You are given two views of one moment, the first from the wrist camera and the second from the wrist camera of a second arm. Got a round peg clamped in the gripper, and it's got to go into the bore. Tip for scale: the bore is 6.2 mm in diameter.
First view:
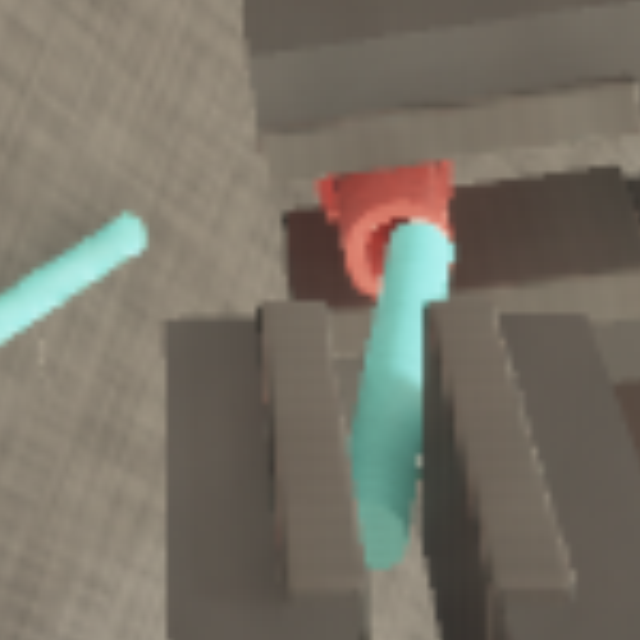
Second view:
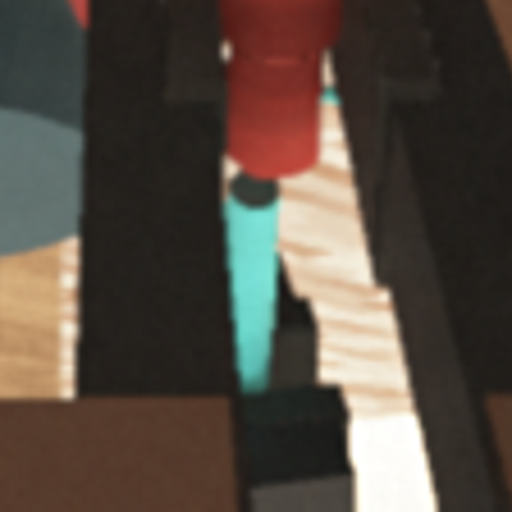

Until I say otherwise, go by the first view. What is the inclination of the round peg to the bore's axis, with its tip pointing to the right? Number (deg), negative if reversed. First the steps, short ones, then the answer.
Tip at [419, 249]
30 mm back along its center line: [382, 461]
If it were straight, that would be at [470, 459]
The difference has a component of 85.4 px to the left
At about 14.47 px/mm, that's 85.4 / 14.47 = 5.9 mm
Its tail end leans asin(5.9 / 30) = 11° that way, so its tip points to the right
So: 11
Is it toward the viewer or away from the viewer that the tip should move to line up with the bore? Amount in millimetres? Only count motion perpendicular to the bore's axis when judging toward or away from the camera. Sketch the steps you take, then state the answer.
The first view: tip at [419, 249], bore at [400, 252]
The second view: tip at [255, 187], bore at [273, 147]
Let g be the gap along the axis, d the offset away from the first view's camera, and s the offset to the right in the first view
s ≈ 1.6 mm
In the first view it looks 0.0 mm out along the axis: 0.48 g + 0.88 d - 0.01 s = 0.0
In the second view it looks 3.6 mm out along the axis: 0.81 g - 0.03 d + 0.59 s = 3.6
Solving: g = 3.2 mm, d = -1.7 mm
So: away, 1.7 mm
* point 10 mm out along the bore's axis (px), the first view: [414, 314]
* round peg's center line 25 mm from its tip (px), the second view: [242, 369]
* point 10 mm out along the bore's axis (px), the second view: [271, 239]
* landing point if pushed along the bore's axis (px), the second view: [255, 157]
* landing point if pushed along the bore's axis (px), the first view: [415, 230]
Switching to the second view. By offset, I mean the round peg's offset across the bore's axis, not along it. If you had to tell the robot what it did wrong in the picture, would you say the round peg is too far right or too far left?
I'd say it's too far left.
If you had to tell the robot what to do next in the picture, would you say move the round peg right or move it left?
I'd say move it right.
